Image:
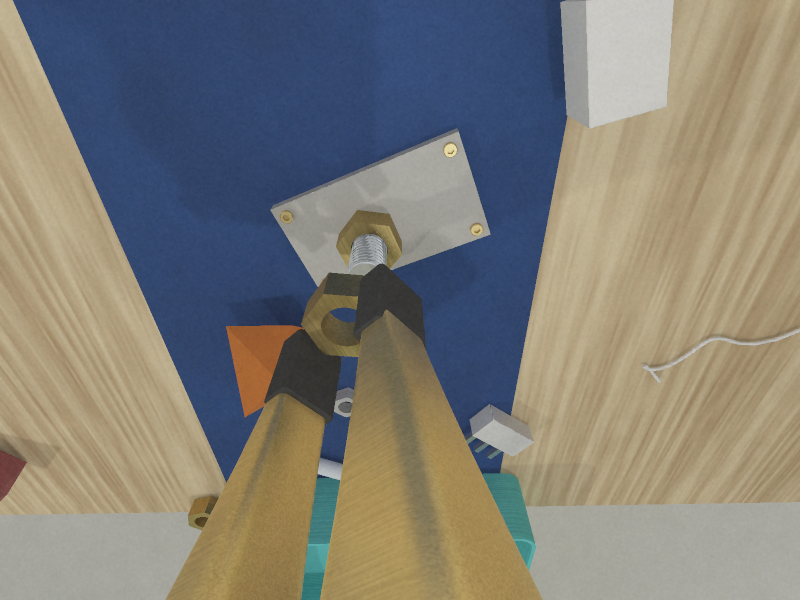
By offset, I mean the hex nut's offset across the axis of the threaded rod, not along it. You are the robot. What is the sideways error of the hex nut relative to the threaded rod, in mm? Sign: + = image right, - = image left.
-5.0 mm
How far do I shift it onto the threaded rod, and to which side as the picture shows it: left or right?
5.0 mm to the right
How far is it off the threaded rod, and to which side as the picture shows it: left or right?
5.0 mm to the left
